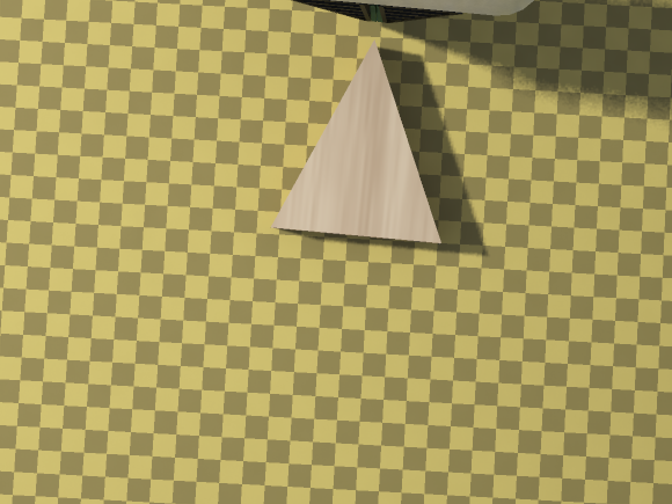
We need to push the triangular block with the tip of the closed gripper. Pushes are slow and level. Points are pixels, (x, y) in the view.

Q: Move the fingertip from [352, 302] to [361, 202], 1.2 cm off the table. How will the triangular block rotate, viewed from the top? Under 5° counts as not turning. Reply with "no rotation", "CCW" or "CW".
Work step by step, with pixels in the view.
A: In the view, it goes mostly up.
The center of mass is at [362, 171].
The push's line passes through the center of mass.
Pushing up, through the center of mass, slides it with almost no turn.
Answer: no rotation
